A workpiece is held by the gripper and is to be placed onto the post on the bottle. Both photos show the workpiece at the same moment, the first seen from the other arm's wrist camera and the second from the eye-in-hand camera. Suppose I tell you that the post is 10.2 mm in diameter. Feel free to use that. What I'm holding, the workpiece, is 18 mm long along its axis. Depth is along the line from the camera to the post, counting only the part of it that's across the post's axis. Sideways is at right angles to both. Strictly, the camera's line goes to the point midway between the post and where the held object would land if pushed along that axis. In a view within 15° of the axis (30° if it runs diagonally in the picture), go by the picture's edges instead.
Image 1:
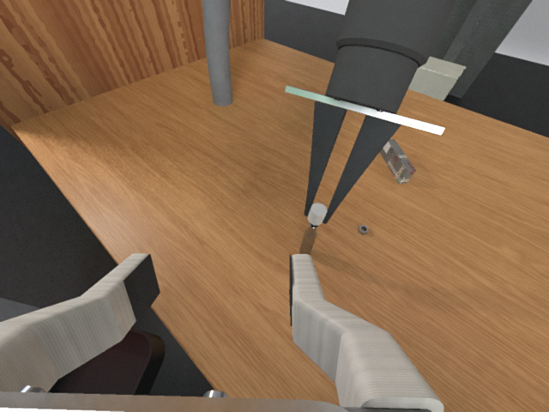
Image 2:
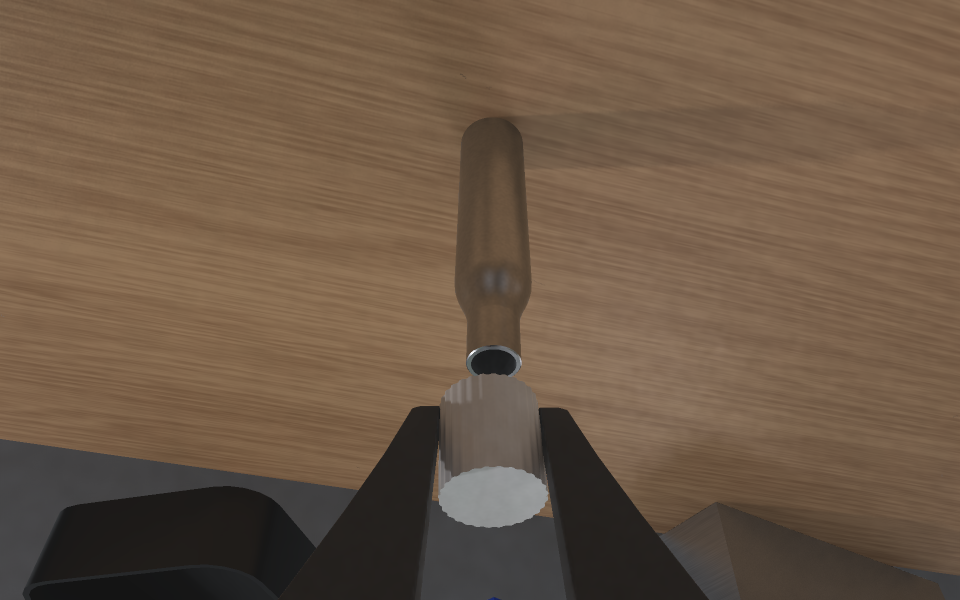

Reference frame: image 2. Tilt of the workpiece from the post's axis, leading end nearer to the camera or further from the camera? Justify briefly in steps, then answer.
If it were straight, the workpiece would be seen about 53° from end-on
It's seen about 50° from end-on
Its rear end leans 53 - 50 = 3° nearer to the camera, so its leading end points further from the camera
Final answer: further

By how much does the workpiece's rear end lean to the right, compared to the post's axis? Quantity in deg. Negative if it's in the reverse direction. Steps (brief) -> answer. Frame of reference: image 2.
Leading end at [488, 406]
10 mm back along its center line: [491, 454]
If it were straight, that would be at [488, 455]
The difference has a component of 2.4 px to the right
At about 6.15 px/mm, that's 2.4 / 6.15 = 0.4 mm
Its rear end leans asin(0.4 / 10) = 2° that way, so its leading end points to the left
Final answer: 2

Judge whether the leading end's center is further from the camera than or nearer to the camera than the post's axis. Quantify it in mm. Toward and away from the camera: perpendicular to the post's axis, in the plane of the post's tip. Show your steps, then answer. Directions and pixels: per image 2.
Image 2: leading end at [488, 406], post at [493, 364]
Image 1: leading end at [315, 218], post at [314, 224]
Let g be the gap along the axis, d the offset away from image 2's camera, and s the offset to the right in image 2
s ≈ -0.9 mm
In image 2 it looks 7.2 mm out along the axis: 0.76 g + 0.65 d = 7.2
In image 1 it looks 5.9 mm out along the axis: 0.55 g - 0.84 d - 0.04 s = 5.9
Solving: g = 9.9 mm, d = -0.5 mm
Final answer: nearer, 0.5 mm

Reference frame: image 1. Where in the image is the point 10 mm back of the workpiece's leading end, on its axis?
[317, 213]

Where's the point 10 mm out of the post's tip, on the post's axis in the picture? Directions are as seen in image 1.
[315, 219]

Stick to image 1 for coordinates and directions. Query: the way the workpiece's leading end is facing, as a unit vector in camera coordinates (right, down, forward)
[-0.09, 0.62, 0.78]

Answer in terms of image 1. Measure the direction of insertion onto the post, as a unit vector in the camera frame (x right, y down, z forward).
[-0.04, 0.60, 0.80]

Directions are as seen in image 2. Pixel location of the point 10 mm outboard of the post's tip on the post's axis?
[494, 408]

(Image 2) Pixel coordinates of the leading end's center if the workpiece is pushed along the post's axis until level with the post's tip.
[488, 362]

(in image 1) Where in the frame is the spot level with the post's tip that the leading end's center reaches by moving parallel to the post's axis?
[313, 223]
